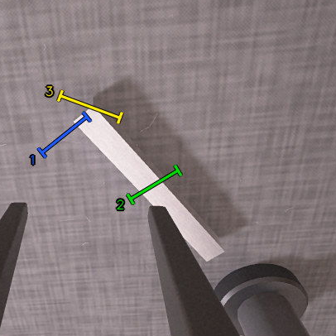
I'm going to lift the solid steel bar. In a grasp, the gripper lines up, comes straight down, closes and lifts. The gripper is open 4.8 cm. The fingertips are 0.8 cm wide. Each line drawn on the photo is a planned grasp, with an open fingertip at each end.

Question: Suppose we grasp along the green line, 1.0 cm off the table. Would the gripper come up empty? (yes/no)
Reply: no
